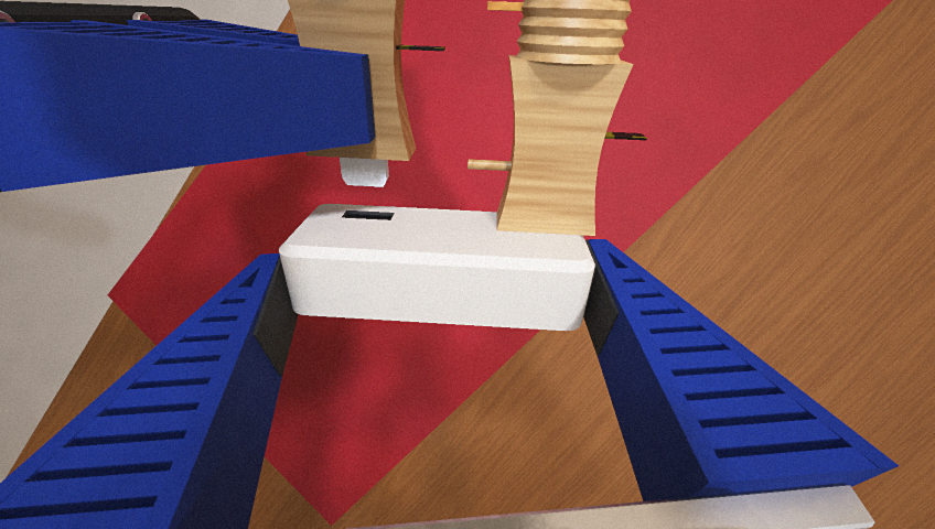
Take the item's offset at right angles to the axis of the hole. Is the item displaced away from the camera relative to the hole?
Yes
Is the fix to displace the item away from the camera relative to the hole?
No
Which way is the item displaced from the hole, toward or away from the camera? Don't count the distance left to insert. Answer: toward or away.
away
